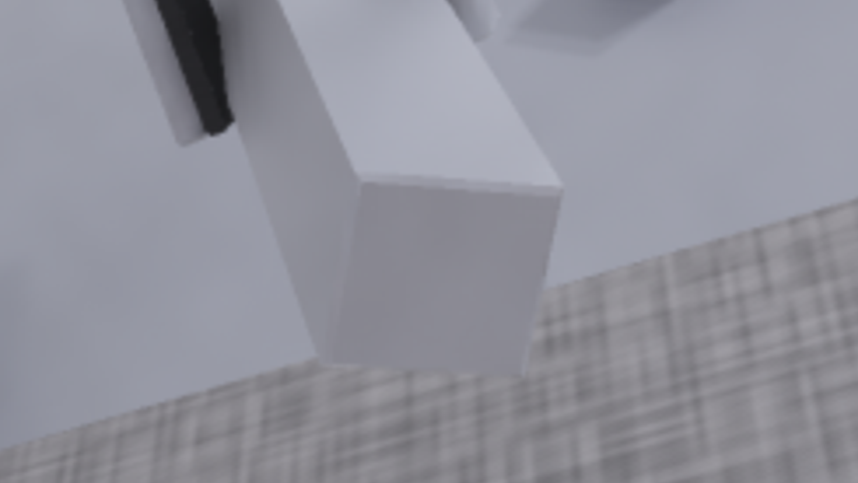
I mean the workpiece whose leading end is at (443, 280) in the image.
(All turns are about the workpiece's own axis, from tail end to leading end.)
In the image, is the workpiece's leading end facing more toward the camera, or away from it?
toward

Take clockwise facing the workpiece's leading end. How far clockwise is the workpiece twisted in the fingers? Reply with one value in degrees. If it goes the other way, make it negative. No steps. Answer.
31
